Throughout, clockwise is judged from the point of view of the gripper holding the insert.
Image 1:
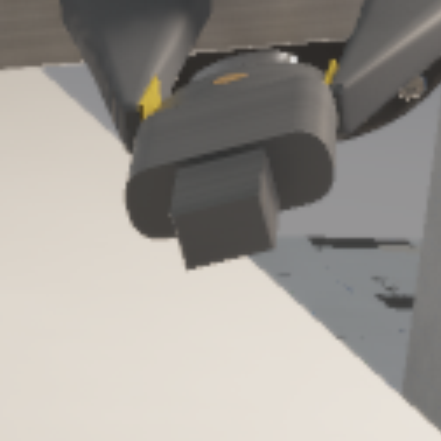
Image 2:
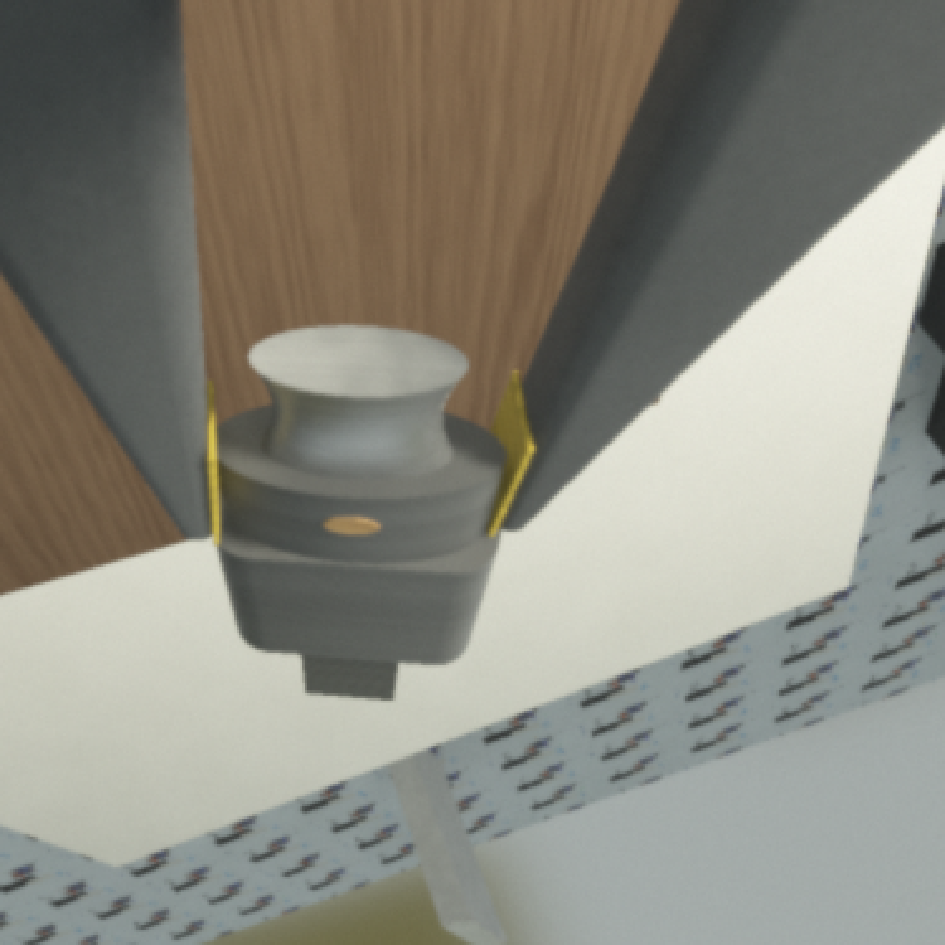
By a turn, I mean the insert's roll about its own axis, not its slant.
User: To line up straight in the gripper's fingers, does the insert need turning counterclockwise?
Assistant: Yes
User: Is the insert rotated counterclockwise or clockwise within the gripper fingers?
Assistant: Clockwise
